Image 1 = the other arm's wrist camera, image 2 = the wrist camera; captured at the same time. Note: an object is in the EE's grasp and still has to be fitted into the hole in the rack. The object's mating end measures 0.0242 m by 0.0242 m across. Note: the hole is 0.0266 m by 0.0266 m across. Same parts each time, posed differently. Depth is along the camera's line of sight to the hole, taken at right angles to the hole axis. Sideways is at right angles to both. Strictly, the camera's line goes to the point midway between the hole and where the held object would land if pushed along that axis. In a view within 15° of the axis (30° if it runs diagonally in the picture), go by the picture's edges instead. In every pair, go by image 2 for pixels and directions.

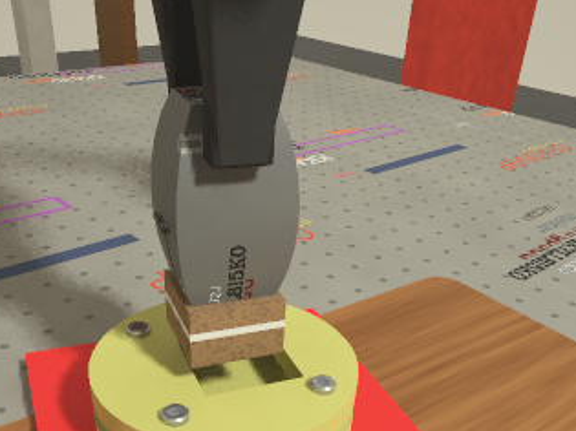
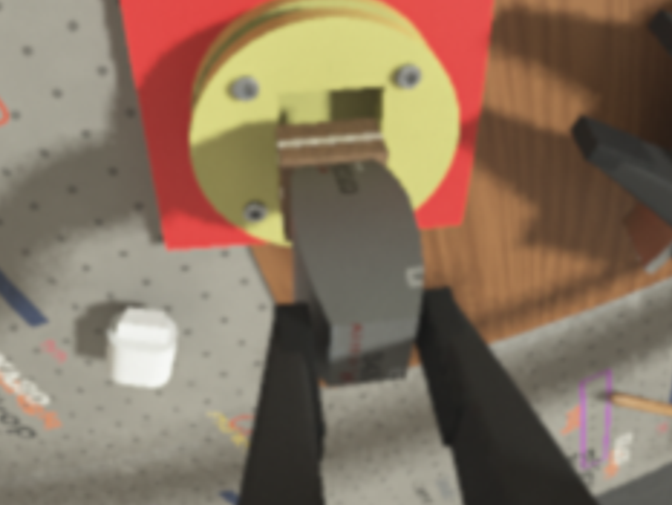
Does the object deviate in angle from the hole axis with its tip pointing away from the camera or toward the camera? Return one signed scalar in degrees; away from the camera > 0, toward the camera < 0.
0
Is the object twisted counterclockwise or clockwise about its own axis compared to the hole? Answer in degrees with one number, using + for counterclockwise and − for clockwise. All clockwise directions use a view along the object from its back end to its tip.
0
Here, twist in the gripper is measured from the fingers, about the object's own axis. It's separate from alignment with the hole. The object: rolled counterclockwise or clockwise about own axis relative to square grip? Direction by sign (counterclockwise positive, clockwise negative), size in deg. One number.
0

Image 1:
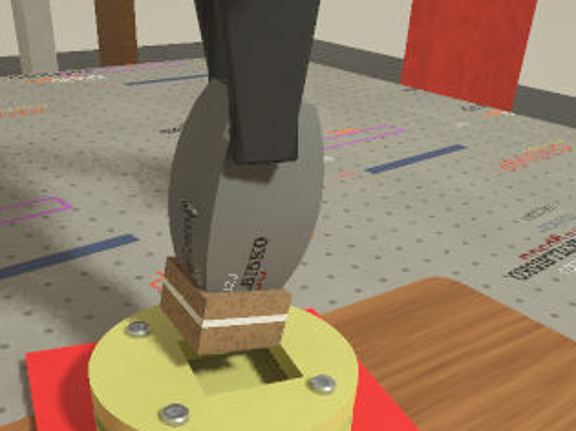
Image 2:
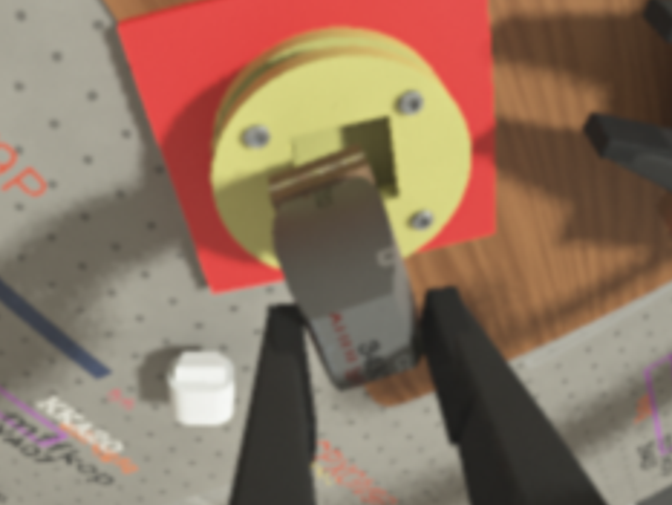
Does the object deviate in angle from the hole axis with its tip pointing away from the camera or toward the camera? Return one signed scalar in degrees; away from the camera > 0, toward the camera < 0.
+10
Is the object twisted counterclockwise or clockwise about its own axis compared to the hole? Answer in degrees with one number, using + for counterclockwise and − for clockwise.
+9
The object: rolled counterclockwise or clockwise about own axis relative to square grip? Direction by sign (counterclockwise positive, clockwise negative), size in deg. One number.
+18

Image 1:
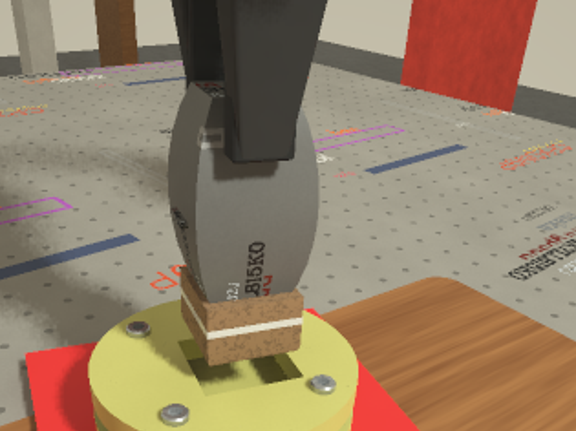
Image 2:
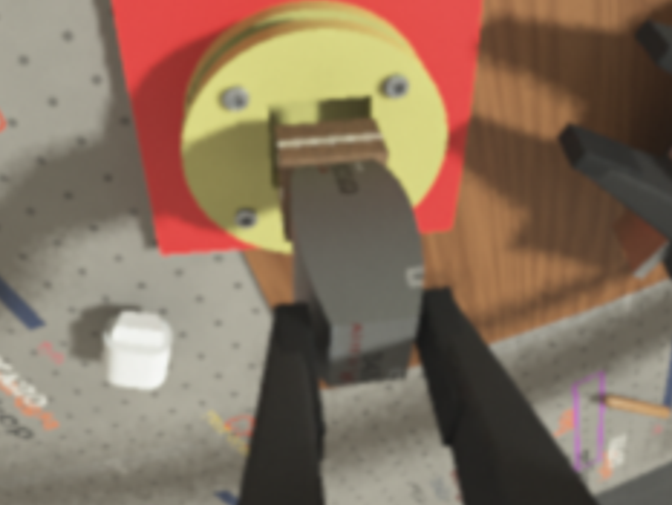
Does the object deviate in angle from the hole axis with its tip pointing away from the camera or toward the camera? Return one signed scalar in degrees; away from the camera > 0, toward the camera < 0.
0
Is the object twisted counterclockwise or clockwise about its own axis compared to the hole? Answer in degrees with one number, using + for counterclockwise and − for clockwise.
0
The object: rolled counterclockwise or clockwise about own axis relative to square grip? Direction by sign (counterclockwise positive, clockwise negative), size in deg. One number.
0

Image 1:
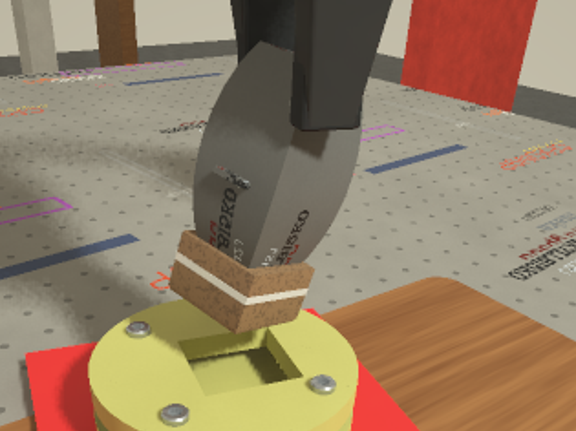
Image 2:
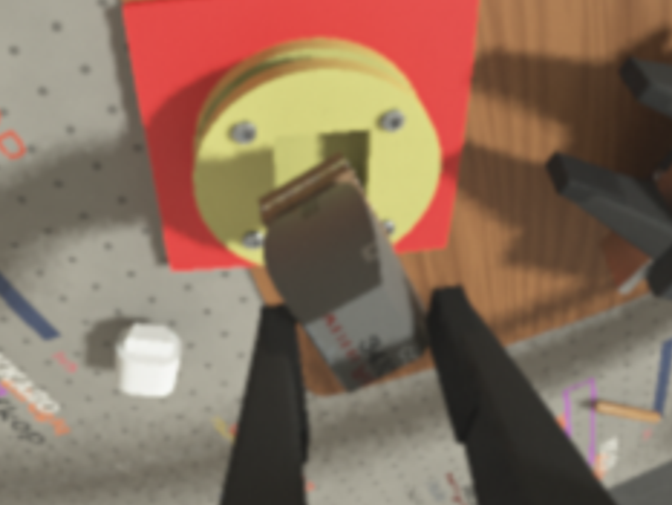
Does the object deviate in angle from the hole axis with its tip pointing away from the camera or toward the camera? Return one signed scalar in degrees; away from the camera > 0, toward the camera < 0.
+16
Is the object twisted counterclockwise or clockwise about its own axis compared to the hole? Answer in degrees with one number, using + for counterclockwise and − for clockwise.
+27
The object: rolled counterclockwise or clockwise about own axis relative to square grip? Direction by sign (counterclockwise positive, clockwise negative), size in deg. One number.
+27

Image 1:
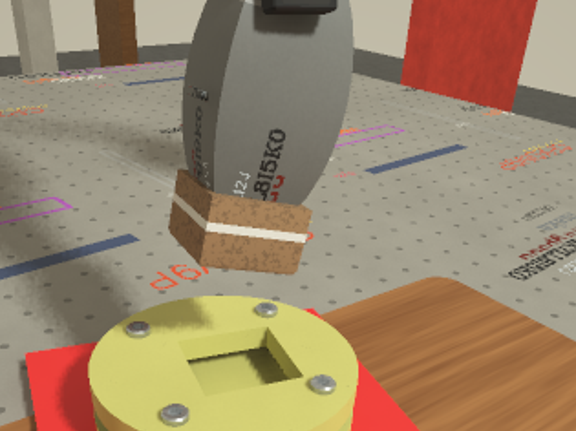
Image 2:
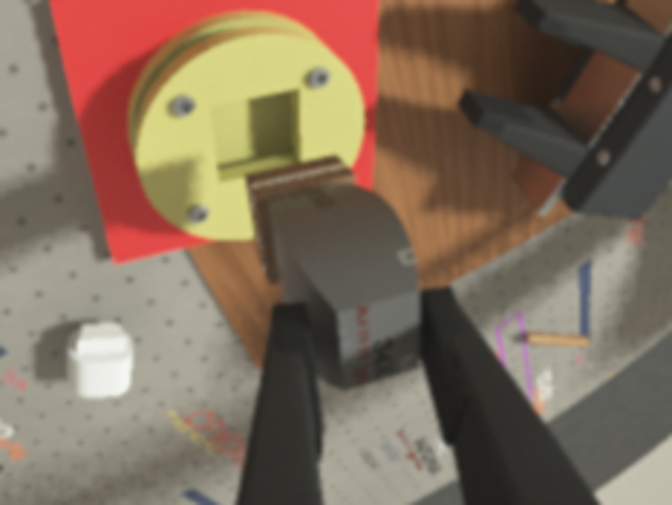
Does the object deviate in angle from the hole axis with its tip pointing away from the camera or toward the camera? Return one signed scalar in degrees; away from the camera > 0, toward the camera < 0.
+14
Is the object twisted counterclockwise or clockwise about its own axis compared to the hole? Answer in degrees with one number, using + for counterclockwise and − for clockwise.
+2
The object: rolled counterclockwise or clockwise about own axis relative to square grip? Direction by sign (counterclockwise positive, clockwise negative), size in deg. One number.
+5
